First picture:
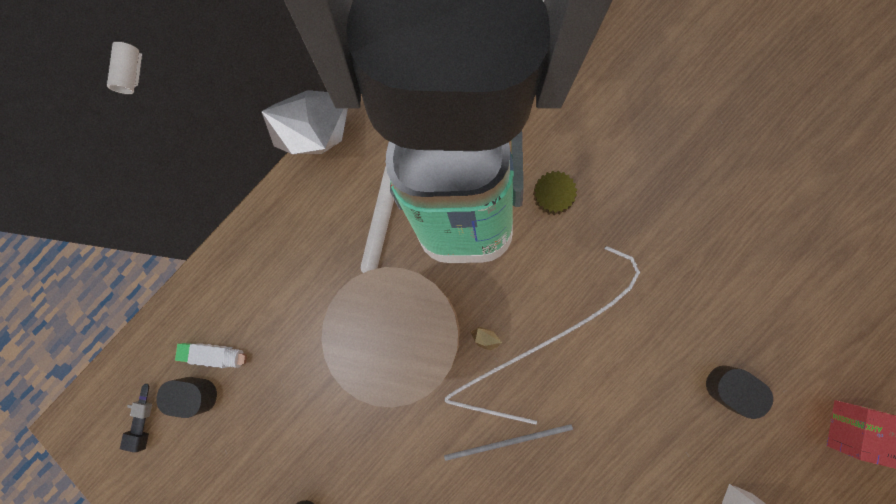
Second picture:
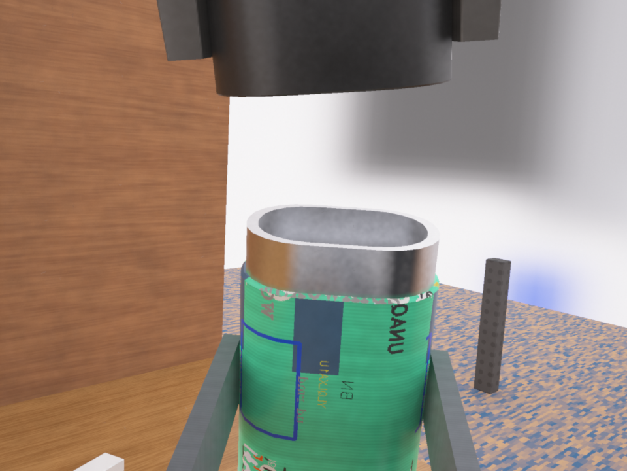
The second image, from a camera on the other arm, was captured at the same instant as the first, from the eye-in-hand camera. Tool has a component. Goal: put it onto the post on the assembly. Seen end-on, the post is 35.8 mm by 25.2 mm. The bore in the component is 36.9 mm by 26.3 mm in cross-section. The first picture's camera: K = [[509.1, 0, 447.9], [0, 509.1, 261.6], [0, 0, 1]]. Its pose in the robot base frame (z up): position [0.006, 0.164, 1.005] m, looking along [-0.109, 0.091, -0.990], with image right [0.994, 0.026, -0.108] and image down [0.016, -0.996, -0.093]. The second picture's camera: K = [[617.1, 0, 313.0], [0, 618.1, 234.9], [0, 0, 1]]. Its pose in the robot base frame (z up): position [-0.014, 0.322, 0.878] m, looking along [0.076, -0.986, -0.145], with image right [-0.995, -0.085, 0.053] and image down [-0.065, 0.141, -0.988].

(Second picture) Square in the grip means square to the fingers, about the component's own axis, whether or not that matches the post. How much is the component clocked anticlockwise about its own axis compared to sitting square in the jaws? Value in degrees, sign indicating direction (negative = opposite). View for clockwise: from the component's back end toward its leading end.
-2
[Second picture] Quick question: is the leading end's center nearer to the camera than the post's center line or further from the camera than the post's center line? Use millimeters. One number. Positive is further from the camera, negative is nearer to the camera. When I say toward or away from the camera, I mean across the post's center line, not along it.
-2.1
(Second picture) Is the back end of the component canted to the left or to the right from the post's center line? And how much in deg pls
left, 7 degrees
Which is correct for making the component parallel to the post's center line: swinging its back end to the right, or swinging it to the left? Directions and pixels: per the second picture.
right
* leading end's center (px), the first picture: (448, 96)
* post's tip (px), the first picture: (447, 155)
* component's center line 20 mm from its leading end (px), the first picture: (448, 39)
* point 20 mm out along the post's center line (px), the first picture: (437, 117)
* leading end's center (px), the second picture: (333, 85)
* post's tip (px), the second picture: (342, 225)
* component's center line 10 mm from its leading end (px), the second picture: (330, 23)
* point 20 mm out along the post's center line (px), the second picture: (350, 117)
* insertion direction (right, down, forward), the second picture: [-0.05, 0.95, 0.32]
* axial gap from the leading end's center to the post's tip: 25.4 mm
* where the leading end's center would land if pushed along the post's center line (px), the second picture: (325, 227)
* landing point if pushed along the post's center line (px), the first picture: (458, 148)
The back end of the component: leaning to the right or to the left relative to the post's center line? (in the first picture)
right
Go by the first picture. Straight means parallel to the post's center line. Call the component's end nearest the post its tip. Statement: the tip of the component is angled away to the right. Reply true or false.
false
